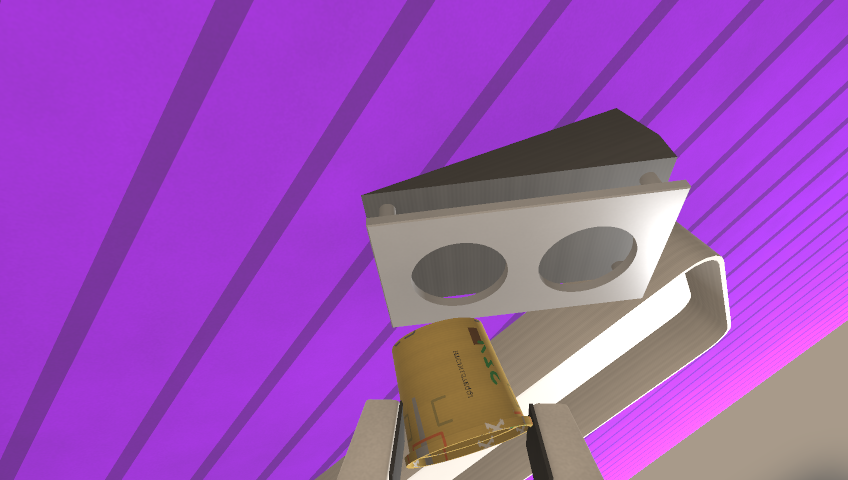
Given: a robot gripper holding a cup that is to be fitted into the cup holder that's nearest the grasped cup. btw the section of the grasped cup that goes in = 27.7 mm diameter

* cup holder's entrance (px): x=459, y=276
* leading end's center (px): x=437, y=339
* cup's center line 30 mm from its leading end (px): x=470, y=446
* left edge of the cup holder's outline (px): x=411, y=283
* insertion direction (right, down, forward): [-0.08, -0.71, 0.70]
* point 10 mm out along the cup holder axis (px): x=463, y=302
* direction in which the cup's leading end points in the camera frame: [-0.27, -0.81, 0.52]
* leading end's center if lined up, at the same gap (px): x=468, y=329
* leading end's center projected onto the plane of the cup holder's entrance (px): x=431, y=286
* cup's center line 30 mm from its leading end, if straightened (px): x=449, y=444

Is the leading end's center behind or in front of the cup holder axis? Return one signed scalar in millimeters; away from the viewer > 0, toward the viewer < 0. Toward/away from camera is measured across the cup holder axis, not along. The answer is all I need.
2.9

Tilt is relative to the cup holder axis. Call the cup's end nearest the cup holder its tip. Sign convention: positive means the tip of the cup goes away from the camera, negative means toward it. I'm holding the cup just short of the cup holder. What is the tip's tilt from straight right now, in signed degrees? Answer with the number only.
-13

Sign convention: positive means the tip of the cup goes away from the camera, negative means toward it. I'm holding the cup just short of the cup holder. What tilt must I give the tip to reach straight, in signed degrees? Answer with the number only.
13
